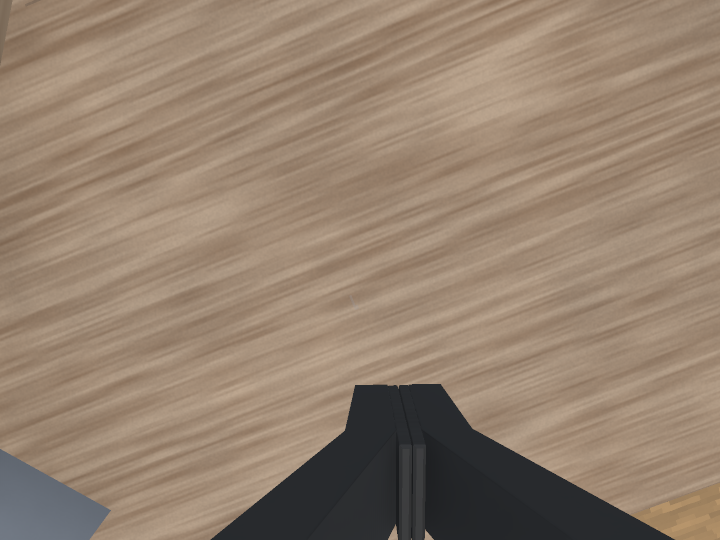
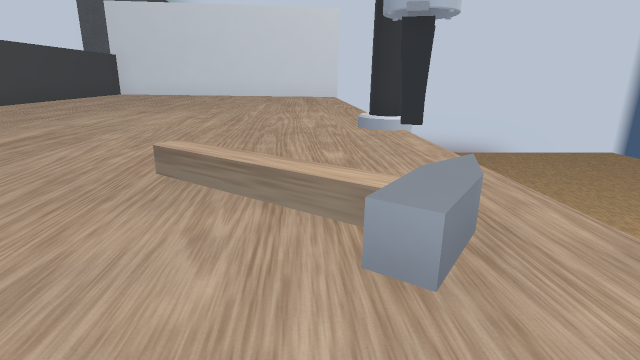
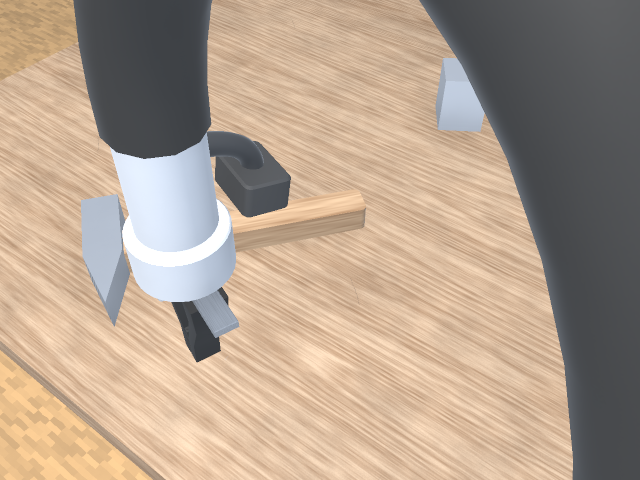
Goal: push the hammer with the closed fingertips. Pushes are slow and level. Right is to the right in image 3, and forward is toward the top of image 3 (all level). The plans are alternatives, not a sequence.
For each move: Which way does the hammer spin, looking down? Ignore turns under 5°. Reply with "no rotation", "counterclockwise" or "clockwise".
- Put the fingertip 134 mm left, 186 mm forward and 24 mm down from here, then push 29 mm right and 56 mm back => counterclockwise
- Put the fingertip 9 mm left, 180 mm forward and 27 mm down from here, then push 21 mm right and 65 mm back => clockwise
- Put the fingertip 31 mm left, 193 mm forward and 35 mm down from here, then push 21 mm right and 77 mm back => clockwise
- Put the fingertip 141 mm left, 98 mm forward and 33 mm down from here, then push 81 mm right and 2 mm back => counterclockwise
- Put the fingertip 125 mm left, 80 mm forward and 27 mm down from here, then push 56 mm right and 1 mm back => counterclockwise
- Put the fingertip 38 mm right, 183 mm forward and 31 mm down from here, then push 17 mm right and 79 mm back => clockwise
